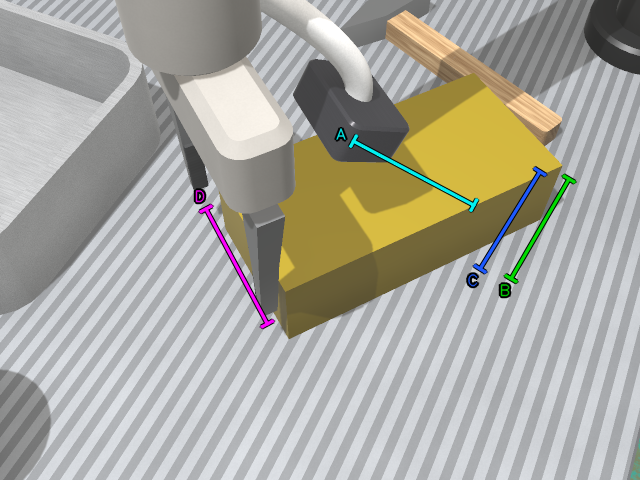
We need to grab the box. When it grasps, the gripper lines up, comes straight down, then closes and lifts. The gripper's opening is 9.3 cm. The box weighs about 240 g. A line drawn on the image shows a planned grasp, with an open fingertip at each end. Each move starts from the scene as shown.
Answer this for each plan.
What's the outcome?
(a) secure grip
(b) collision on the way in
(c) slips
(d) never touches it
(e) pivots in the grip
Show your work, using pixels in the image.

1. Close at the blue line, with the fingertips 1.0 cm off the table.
Open fingertips: (480, 268) and (539, 171)
Way in: clear.
The fingers overlap it by 4.5 cm from their tips.
They meet a corner or a slope.
That's too steep for friction to hold.
Answer: c

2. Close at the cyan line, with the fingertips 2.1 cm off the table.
Open fingertips: (353, 141) and (473, 205)
Way in: a finger hits the box at (489, 167).
Answer: b
